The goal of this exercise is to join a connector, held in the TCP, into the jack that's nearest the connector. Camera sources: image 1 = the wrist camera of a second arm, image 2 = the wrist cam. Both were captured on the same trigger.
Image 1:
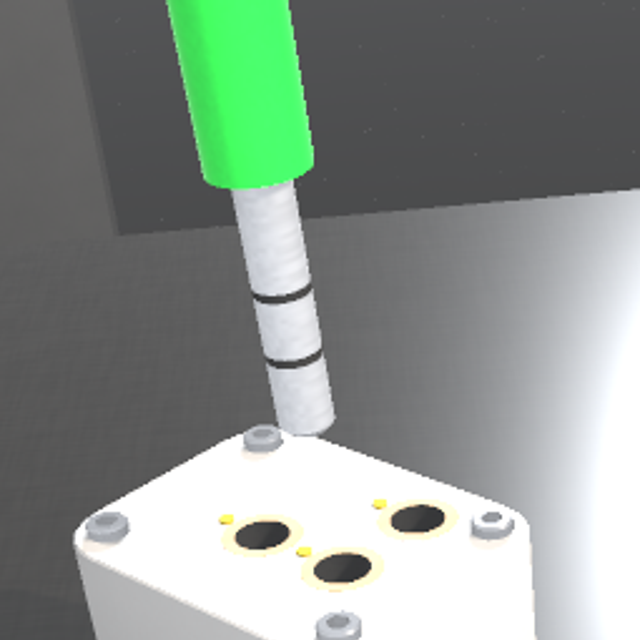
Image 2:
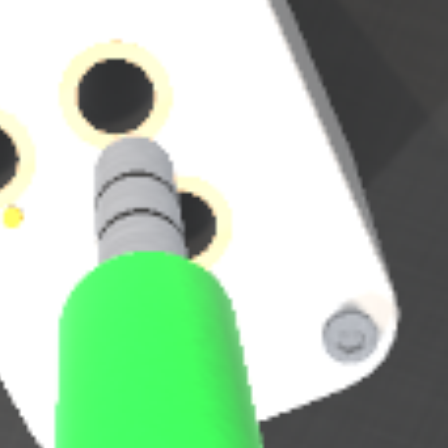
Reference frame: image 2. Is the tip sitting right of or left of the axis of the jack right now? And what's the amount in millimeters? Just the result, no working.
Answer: 2 mm right

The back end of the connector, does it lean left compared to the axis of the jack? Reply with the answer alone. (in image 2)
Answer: no

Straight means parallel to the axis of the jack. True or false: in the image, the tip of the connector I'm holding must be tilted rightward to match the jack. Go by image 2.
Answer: True
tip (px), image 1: (308, 428)
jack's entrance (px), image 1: (342, 568)
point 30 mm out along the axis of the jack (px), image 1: (311, 335)
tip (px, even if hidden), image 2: (133, 170)
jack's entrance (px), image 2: (115, 96)
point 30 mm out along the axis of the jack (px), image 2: (105, 222)
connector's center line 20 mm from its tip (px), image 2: (142, 271)
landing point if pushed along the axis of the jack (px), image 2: (136, 95)
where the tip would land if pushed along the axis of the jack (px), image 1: (328, 573)

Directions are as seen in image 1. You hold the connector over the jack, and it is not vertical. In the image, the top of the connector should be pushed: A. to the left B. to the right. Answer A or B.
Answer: B

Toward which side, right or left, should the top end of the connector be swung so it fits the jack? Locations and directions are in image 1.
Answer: right
